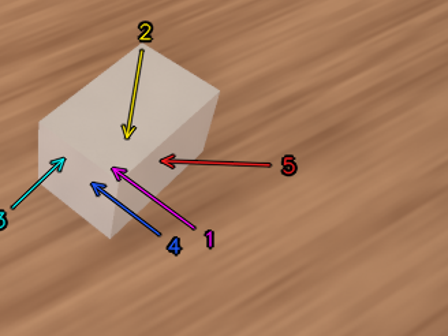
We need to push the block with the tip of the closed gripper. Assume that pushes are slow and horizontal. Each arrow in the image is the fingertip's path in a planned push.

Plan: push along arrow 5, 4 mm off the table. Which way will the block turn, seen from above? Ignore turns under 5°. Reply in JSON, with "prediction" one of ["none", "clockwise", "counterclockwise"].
{"prediction": "counterclockwise"}
